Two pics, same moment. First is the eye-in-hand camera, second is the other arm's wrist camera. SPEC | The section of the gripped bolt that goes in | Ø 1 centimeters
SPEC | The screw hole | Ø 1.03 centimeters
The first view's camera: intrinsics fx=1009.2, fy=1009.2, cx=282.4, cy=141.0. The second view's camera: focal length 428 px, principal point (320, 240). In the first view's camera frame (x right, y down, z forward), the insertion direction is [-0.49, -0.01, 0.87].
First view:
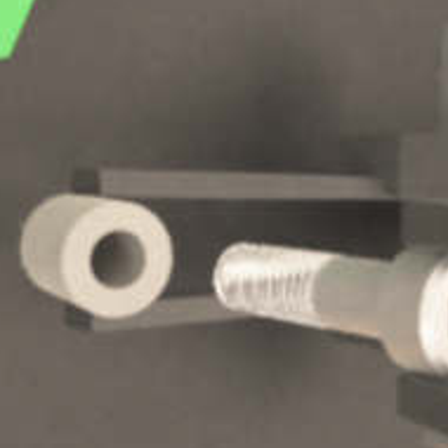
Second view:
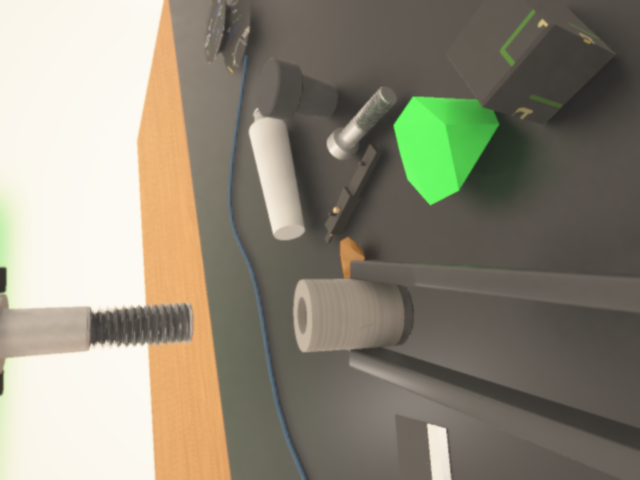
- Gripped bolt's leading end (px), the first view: (239, 276)
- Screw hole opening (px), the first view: (118, 259)
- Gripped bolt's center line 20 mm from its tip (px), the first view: (331, 291)
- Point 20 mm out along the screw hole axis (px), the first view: (163, 274)
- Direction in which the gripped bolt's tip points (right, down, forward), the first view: [-0.66, 0.00, 0.76]
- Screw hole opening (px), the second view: (302, 315)
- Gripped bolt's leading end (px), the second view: (189, 322)
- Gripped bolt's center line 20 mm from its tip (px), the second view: (94, 328)
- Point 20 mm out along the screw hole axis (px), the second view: (228, 318)
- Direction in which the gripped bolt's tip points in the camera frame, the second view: [0.88, 0.03, 0.48]
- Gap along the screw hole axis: 30 mm
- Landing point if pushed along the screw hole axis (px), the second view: (310, 317)
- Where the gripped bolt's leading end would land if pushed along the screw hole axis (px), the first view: (162, 254)
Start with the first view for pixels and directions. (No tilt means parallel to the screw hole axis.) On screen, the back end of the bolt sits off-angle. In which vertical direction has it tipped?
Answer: Up
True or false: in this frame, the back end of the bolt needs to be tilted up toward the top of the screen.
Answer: False
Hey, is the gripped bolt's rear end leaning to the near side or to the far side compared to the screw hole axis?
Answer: Far side
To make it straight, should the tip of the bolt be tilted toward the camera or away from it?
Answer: The tip should be tilted 11° away from the camera.
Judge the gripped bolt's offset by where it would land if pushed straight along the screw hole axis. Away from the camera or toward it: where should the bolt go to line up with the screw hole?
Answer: Toward it
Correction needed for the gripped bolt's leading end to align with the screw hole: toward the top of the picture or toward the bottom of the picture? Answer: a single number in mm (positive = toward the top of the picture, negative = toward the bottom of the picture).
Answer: -3
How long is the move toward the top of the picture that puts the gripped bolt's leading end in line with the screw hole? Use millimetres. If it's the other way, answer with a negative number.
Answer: -3
